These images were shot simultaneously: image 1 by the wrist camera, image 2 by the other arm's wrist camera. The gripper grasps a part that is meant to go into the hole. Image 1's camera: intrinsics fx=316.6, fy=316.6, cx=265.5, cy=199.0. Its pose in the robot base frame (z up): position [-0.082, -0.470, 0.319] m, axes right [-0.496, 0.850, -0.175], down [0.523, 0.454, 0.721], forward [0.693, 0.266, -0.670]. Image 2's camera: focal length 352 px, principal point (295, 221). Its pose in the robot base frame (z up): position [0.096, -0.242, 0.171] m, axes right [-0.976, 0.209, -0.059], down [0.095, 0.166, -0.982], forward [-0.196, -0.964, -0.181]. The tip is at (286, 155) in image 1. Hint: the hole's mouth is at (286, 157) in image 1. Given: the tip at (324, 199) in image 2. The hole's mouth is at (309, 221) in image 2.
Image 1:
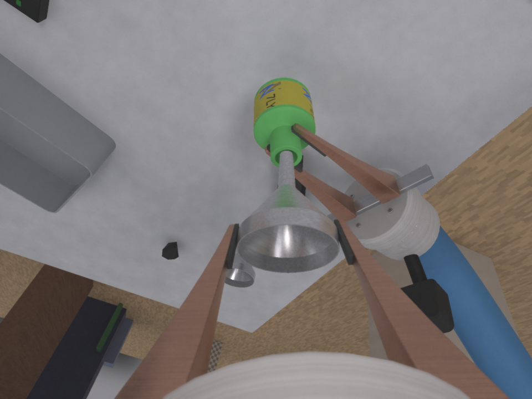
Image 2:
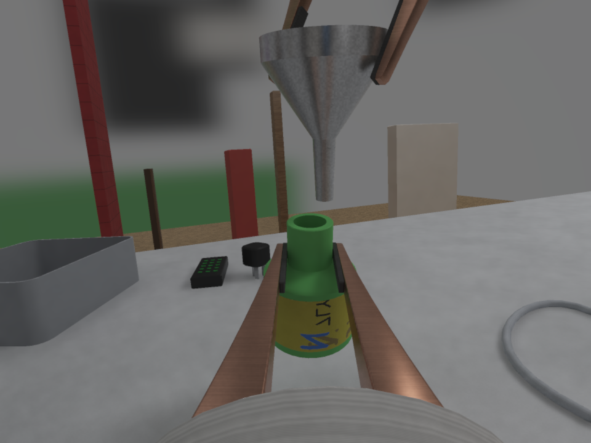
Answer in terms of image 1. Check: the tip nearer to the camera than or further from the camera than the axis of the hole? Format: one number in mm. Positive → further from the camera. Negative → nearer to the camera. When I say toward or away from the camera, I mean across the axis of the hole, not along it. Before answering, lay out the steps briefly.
Image 1: tip at (286, 155), hole at (286, 157)
Image 2: tip at (324, 199), hole at (309, 221)
Let g be the gap along the axis, d the offset away from image 1's camera, and s the offset to the right in image 1
s ≈ 0.1 mm
In image 1 it looks -1.7 mm out along the axis: 0.72 g + 0.69 d = -1.7
In image 2 it looks 11.4 mm out along the axis: 0.92 g - 0.3 d - 0.25 s = 11.4
Solving: g = 8.7 mm, d = -11.5 mm
So: -11.5
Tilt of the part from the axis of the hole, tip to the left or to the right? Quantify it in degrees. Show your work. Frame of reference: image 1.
Tip at (286, 155)
50 mm back along its center line: (287, 215)
If it were straight, that would be at (290, 215)
The difference has a component of 3.4 px to the left
At about 1.69 px/mm, that's 3.4 / 1.69 = 2.0 mm
Its back end leans asin(2.0 / 50) = 2° that way, so its tip points to the right
So: right, 2°
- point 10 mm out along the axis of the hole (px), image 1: (287, 167)
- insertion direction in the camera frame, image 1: [-0.01, -0.80, 0.60]
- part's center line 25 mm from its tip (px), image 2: (324, 149)
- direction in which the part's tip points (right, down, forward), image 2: [0.04, 0.94, 0.35]
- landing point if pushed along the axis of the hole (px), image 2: (324, 214)
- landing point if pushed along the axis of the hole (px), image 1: (285, 146)
